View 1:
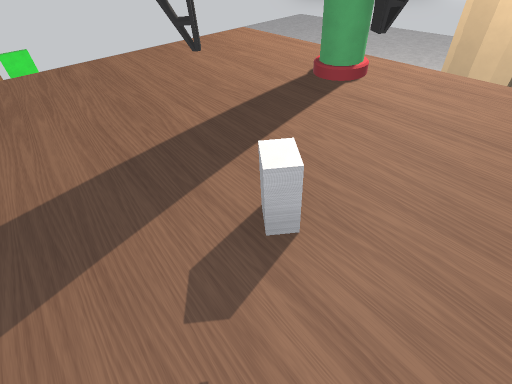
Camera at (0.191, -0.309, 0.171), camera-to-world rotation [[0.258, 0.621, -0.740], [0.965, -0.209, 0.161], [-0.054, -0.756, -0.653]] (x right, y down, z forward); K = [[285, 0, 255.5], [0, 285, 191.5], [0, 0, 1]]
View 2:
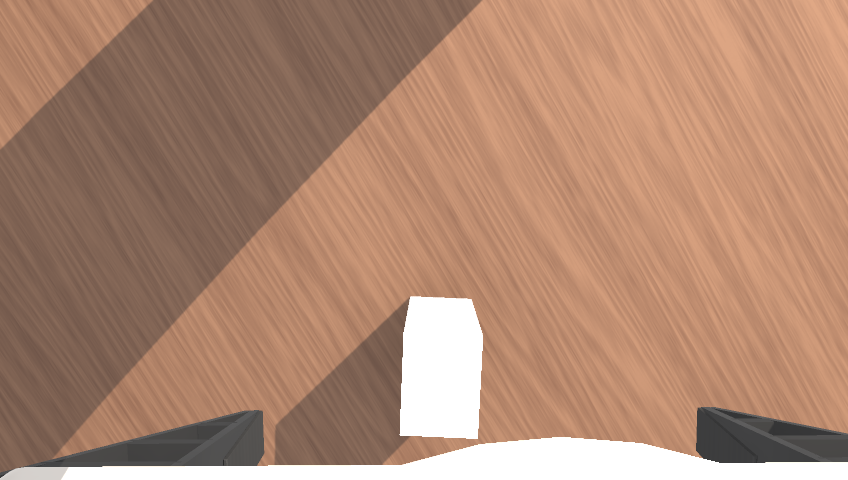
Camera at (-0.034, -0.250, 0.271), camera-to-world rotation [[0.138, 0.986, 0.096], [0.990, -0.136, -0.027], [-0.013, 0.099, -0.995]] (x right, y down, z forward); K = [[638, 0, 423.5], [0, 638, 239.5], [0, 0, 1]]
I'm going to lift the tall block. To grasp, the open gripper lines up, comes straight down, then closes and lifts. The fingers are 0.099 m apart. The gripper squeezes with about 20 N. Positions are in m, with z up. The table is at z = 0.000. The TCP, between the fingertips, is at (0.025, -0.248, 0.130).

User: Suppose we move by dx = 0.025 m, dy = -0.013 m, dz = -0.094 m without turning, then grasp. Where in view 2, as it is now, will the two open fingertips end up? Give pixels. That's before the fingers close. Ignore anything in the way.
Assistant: (305, 400) and (566, 398)

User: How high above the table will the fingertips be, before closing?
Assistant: 0.036 m

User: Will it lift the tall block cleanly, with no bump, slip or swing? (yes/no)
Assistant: yes
